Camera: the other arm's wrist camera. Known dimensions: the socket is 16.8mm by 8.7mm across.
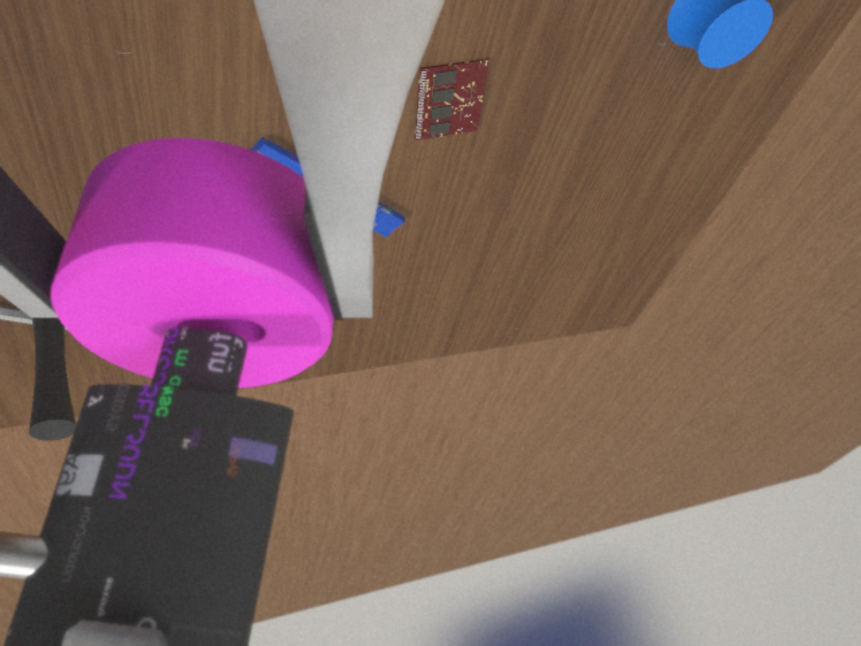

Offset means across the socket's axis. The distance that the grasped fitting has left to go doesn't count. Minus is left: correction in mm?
2.3 mm

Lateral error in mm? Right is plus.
-2.3 mm

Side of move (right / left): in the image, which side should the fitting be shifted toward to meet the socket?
Right

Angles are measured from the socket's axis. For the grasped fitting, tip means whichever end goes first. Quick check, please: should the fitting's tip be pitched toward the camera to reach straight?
No

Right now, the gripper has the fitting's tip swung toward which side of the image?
Right

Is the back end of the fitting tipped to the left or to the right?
left

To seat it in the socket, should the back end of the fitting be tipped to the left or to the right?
right

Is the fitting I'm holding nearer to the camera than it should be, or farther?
It's farther than it should be.

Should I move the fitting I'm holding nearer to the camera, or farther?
I should move it nearer.
